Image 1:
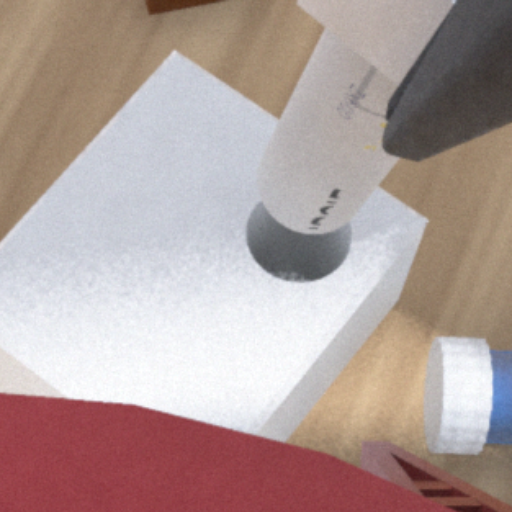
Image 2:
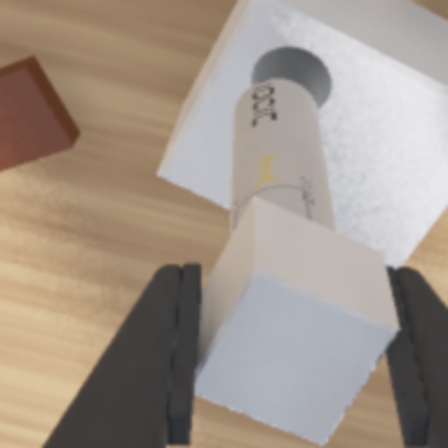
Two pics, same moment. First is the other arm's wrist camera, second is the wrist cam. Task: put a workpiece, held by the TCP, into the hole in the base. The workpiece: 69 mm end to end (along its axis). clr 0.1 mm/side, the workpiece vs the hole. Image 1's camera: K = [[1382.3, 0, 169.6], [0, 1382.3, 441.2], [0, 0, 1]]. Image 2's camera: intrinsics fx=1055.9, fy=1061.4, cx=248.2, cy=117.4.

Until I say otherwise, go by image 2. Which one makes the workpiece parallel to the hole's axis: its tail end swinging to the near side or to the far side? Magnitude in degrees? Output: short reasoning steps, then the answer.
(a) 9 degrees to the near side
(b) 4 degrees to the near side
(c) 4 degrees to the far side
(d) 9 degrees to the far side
If it were straight, the workpiece would be seen about 32° from end-on
It's seen about 23° from end-on
Its tail end leans 32 - 23 = 9° to the near side, so its tip points to the far side
Answer: d
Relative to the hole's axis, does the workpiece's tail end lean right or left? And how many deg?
6 degrees right
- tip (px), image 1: (311, 180)
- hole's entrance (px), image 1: (298, 234)
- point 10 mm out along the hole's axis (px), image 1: (305, 199)
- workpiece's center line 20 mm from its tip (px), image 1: (347, 123)
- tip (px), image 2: (275, 118)
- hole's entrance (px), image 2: (291, 82)
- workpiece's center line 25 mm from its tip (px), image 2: (279, 184)
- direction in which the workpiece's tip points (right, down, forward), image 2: [0.00, -0.39, 0.92]
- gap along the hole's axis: 13.2 mm
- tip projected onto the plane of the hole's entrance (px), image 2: (284, 80)
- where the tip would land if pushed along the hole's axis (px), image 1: (302, 226)
